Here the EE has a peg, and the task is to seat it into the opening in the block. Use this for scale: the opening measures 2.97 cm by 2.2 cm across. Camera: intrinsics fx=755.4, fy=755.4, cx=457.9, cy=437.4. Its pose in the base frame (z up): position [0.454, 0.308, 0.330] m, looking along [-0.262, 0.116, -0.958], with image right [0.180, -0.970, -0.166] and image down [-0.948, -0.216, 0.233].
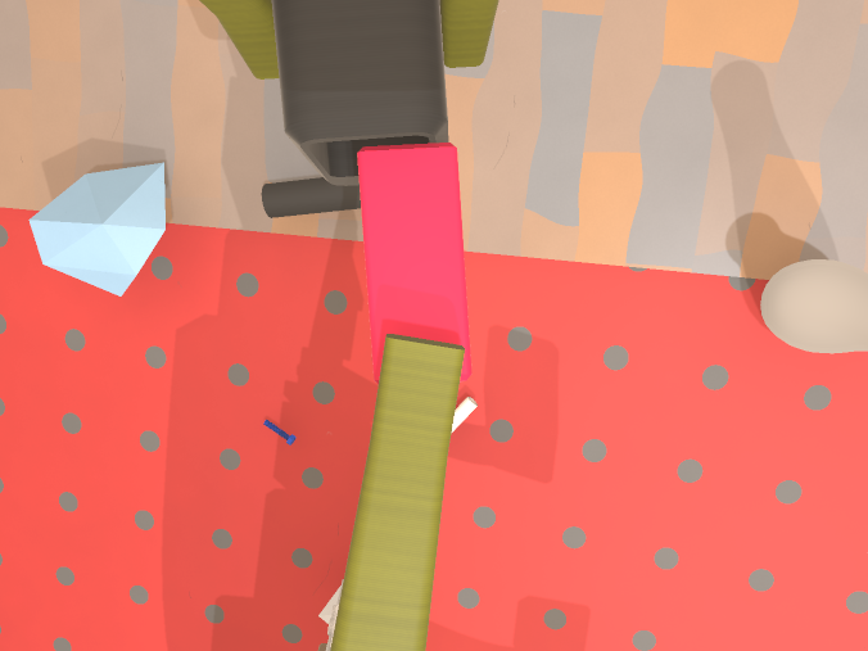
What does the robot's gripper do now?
Swing the peg's rear end 4° farther from the camera, pivoting on its tip. Turn it 3° counterclockwise, as seen from its rear end. Shift the peg 6 mm left. Then slide it straight in.

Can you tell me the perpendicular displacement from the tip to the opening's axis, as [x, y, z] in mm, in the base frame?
[-1.4, 5.7, 2.3]

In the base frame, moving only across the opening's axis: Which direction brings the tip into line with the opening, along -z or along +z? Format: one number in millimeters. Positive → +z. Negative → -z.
2

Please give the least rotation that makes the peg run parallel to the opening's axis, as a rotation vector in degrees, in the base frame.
[1, -4, -1]

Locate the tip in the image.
(407, 164)

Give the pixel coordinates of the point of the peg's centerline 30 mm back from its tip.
(418, 316)

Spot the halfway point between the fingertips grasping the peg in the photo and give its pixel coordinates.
(424, 332)

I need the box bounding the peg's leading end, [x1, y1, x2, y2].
[362, 142, 450, 183]

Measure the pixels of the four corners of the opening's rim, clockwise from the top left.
(304, 143), (428, 134), (432, 170), (331, 177)

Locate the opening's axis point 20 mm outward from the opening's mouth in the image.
(383, 262)

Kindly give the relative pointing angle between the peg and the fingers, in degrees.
16°

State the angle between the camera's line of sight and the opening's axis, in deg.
77°

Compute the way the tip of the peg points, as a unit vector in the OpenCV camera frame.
[-0.07, -1.00, -0.06]

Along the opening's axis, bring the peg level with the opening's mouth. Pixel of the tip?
(407, 157)
